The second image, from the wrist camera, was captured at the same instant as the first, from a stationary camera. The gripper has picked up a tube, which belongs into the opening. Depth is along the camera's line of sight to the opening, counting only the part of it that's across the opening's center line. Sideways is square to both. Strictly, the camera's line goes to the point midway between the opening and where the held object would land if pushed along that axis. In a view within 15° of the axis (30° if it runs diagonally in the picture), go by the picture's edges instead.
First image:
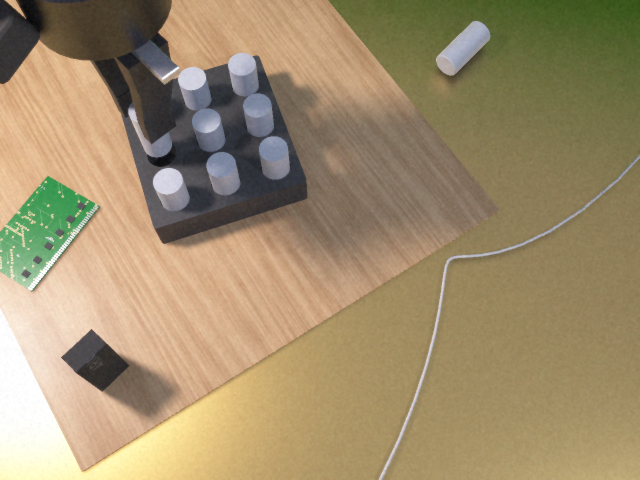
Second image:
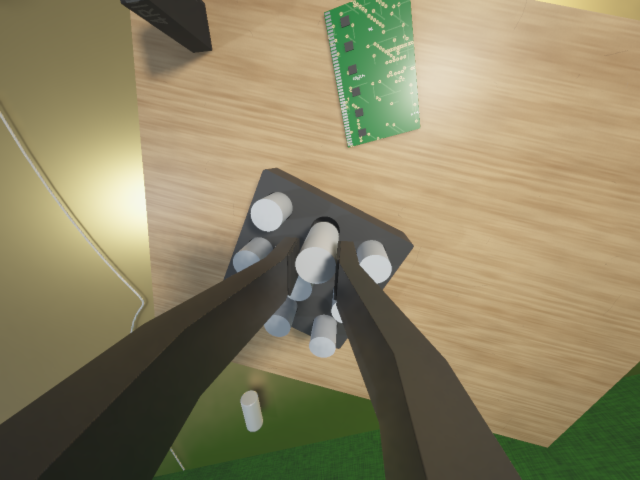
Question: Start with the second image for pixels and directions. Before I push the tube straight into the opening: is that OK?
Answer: Yes. It's lined up and straight, so slide it straight in.
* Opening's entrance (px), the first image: [161, 154]
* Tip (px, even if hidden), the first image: [158, 145]
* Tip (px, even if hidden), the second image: [323, 236]
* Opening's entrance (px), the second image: [324, 230]
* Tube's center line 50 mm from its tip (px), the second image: [315, 265]
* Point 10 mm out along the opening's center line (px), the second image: [323, 234]
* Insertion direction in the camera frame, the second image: [0.13, -0.37, 0.92]
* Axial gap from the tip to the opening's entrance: 1.30 cm
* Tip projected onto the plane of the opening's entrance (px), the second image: [325, 230]
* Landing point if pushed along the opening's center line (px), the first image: [161, 153]
